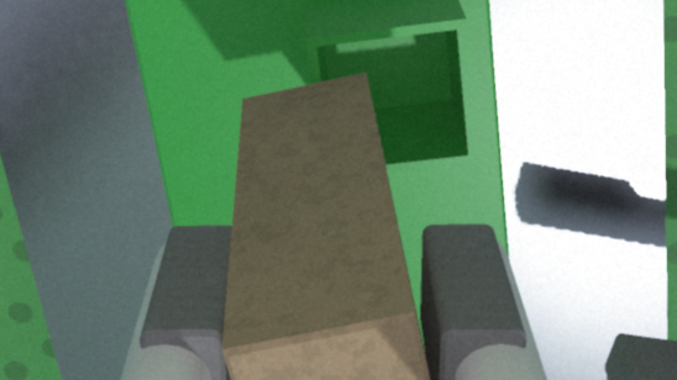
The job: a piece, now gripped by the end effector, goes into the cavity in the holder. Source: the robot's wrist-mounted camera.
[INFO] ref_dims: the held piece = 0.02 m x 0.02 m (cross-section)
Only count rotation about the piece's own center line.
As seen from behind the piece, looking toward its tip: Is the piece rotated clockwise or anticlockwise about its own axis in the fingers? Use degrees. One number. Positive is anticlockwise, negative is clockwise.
11.3

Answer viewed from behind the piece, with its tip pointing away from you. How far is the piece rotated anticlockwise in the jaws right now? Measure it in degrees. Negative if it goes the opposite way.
11.3

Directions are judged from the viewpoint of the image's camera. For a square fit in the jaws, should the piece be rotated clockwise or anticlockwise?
clockwise

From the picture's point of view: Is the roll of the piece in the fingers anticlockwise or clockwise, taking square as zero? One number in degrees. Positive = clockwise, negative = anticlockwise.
-11.3

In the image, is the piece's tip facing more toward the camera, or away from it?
away
